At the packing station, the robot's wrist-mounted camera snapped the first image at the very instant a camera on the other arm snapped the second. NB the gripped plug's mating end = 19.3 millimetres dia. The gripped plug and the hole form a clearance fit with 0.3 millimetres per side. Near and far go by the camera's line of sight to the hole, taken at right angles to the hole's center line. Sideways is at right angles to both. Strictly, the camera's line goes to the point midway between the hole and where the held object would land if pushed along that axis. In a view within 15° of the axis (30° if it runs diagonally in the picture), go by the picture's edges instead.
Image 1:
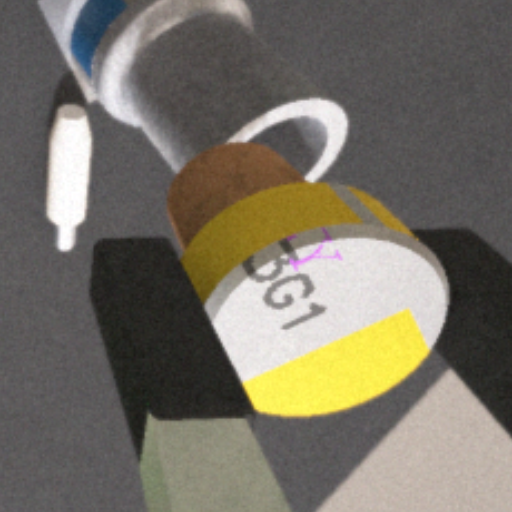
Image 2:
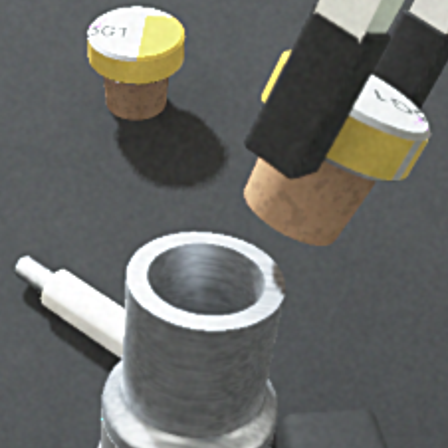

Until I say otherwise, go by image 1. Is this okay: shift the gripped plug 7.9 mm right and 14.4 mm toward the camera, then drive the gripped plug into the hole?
Not yet. That move goes the wrong way. Tilt the gripped plug's tail end 2° right and 19° away from the camera, pivoting on its leading end. Move the gripped plug 7.9 mm right and 14.4 mm away from the camera. Then guide it straight in.
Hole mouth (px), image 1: [273, 163]
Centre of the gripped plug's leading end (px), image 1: [229, 196]
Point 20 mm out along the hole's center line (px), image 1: [367, 264]
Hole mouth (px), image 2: [206, 277]
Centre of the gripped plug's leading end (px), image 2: [291, 213]
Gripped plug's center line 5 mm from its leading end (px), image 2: [304, 189]
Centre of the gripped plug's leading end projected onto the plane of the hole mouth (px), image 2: [284, 251]
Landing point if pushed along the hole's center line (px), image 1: [197, 156]
